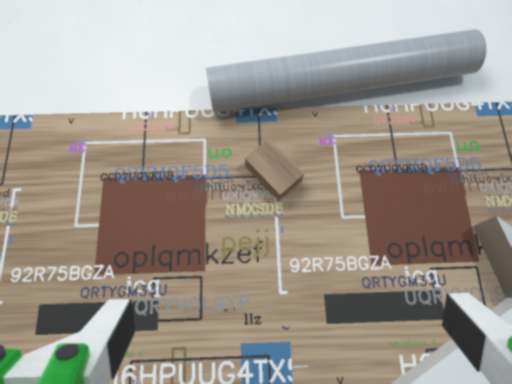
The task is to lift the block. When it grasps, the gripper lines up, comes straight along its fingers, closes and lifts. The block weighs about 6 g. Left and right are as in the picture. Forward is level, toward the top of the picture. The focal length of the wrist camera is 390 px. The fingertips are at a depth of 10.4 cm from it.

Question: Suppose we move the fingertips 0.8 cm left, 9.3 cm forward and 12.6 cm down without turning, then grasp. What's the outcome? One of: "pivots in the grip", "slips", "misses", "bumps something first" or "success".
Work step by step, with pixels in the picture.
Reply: Open fingertips: [191, 168] and [319, 167]
Their height above the table: 0.8 cm
Way in: clear.
The fingers overlap it by 1.2 cm from their tips.
Width at the pads: 3.2 cm
Once gripped, the pads press on it head-on.
Weight: about 6 g
Center of mass: [273, 169]
The pads can hold that.
Answer: success

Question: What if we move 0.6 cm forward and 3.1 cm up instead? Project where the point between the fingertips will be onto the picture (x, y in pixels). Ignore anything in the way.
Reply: [302, 278]

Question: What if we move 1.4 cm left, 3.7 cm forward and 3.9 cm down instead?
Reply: [242, 216]
